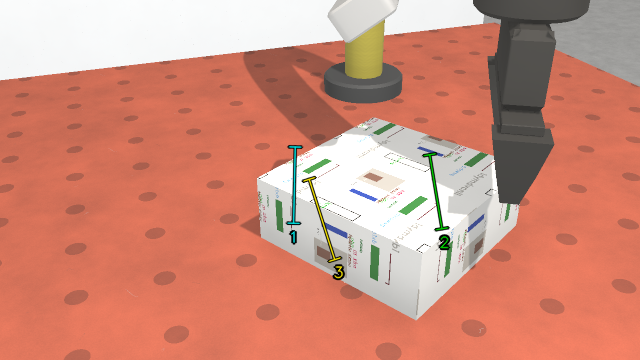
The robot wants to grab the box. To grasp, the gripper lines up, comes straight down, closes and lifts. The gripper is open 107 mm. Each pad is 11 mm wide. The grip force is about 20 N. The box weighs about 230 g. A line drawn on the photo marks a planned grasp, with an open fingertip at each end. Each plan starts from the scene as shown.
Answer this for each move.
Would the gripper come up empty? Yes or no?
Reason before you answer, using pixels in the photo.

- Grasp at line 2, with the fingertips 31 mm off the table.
Open fingertips: (441, 228) and (429, 154)
Way in: a finger hits the box at (451, 203).
Answer: Yes

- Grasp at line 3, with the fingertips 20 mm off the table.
Open fingertips: (309, 179) and (334, 259)
Way in: a finger hits the box at (345, 218).
Answer: Yes
